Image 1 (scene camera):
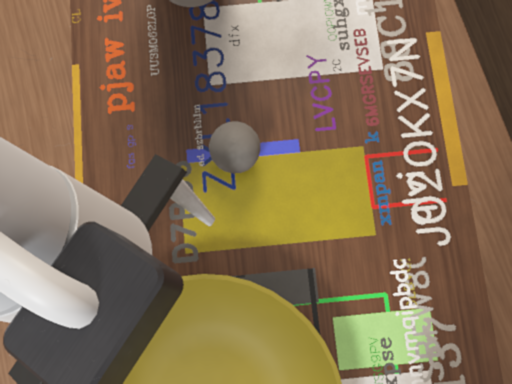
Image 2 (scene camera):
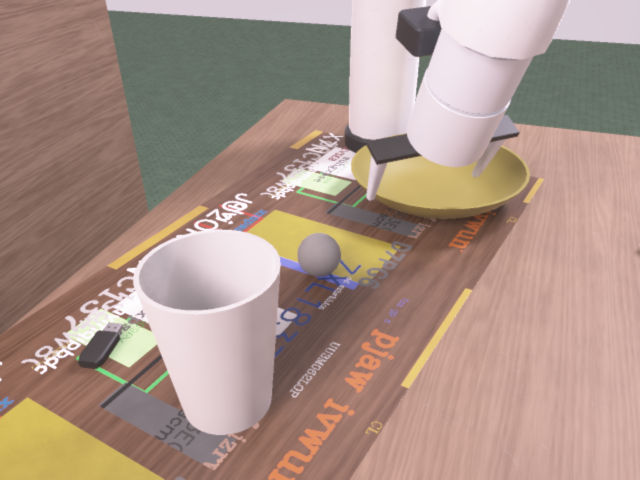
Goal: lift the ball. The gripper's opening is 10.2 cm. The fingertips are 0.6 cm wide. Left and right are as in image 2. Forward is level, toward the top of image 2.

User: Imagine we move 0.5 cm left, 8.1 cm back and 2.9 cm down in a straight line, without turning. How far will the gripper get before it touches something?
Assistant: All the way
